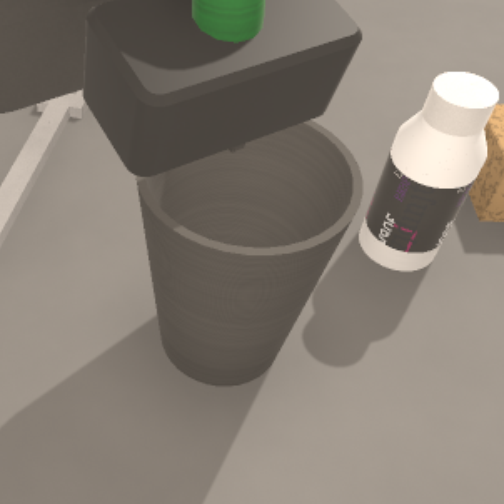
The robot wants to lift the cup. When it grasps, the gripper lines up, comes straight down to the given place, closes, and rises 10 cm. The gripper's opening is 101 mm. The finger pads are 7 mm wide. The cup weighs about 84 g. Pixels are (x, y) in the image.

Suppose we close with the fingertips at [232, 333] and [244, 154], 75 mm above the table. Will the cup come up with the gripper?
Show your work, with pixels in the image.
Way in: clear.
The fingers overlap it by 33 mm from their tips.
Width at the pads: 83 mm
Once gripped, the pads press on it about 5° from head-on.
Weight: about 84 g
Center of mass: [231, 268], 5 mm horizontally from the middle of where it's gripped
The pads can hold that.
Answer: Yes.
